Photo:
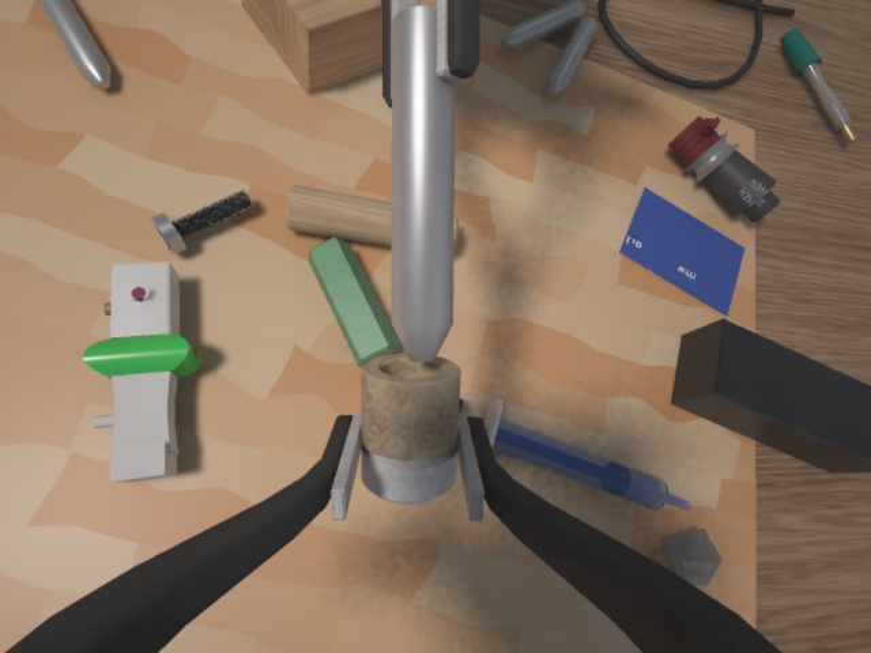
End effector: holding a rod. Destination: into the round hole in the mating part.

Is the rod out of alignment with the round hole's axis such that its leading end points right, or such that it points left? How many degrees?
1° right

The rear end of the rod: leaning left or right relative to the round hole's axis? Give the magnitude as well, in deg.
1° left

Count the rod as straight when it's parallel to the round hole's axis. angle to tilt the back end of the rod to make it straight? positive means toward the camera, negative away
+10°

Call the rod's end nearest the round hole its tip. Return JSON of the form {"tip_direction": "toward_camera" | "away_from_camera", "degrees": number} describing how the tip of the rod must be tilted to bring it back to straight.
{"tip_direction": "away_from_camera", "degrees": 10}

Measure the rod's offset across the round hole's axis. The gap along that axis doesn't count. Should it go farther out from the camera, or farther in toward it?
Farther out from the camera, 3.0 mm.

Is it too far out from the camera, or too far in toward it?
Too far in toward the camera, 3.0 mm.

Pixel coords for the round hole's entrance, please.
[411, 366]

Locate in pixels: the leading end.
[422, 360]

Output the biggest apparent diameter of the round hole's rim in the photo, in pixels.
61

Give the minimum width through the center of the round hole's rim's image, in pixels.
19

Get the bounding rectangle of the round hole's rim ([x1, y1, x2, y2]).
[381, 358, 441, 376]

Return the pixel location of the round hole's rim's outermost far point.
[412, 358]

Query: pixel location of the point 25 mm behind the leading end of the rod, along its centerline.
[422, 220]

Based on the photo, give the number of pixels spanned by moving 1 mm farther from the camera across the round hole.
1.6

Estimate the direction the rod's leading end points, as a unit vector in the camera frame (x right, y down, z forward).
[-0.01, 1.00, 0.05]

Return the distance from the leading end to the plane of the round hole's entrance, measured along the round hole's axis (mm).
2.2

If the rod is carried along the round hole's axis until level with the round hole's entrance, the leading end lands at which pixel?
[421, 372]

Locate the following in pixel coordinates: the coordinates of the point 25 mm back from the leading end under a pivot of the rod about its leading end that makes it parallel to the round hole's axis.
[426, 218]

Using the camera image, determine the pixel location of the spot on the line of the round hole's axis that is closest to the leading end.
[411, 355]
